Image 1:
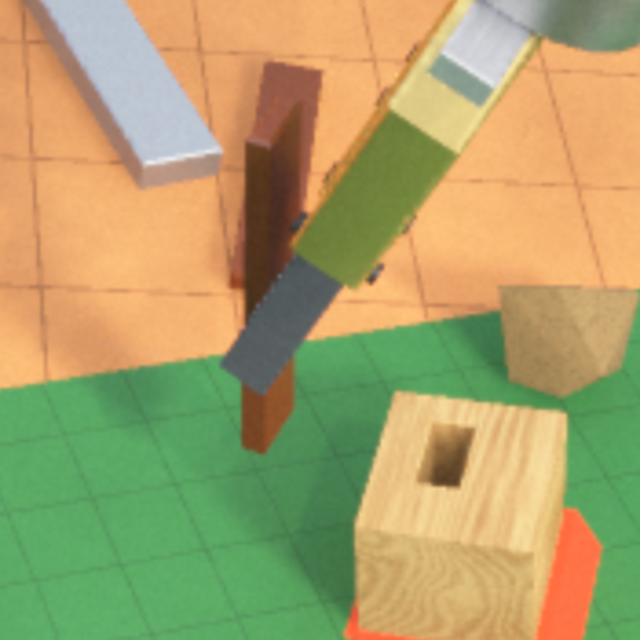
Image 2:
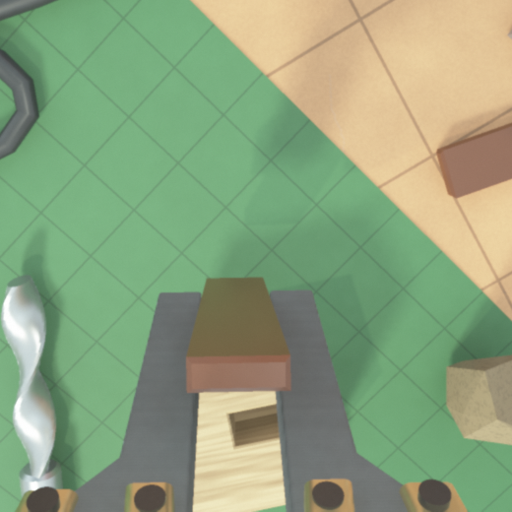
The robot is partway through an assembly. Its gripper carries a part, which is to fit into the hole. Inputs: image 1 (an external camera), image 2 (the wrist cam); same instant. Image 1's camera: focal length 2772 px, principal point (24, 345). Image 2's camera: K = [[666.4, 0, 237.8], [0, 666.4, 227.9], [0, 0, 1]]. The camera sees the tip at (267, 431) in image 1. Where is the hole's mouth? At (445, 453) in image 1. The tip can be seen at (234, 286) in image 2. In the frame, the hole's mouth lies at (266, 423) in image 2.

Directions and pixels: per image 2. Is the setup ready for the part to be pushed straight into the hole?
Not yet. Swing the part's tail end 3.7° up in the image, pivoting on its tip. Roll it 10.6° counterclockwise, as seen from its tail end. Move the part 8.4 mm right and 36.4 mm down in the image. Then guide it straight in.
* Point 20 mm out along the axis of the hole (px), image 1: (445, 380)
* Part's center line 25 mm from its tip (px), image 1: (269, 343)
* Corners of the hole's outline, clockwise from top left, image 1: (432, 419), (475, 425), (459, 487), (415, 481)
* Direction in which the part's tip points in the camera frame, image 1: [0.04, 0.74, 0.68]
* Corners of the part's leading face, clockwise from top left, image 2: (209, 280), (259, 279), (260, 293), (210, 294)
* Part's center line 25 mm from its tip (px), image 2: (235, 303)
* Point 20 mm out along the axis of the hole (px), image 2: (270, 448)
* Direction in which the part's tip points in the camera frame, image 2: [-0.01, -0.06, 1.00]
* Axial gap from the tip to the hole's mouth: 0.3 mm
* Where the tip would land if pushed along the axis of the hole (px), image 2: (234, 286)
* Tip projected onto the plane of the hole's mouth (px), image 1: (267, 432)
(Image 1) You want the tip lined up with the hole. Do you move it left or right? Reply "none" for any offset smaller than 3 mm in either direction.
Right
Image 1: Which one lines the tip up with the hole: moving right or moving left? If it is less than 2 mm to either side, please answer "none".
Right
